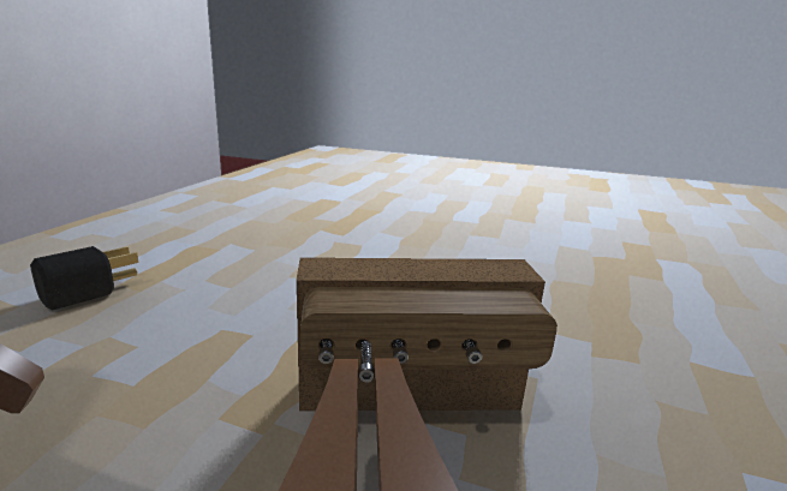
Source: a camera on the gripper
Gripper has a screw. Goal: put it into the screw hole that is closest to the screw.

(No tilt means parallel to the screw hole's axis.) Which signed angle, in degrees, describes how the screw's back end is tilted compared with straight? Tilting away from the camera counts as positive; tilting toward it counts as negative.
-3°
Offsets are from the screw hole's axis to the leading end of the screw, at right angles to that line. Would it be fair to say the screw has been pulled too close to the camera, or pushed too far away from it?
pulled
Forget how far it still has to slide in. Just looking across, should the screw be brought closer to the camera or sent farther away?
farther away
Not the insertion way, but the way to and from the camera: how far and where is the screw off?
4.6 mm too close to the camera
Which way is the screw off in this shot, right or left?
It's off to the right.
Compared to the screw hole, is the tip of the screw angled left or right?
Right.
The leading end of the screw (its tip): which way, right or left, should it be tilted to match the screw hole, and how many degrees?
Left, 2°
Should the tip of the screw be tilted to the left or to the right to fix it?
The tip should be tilted to the left.
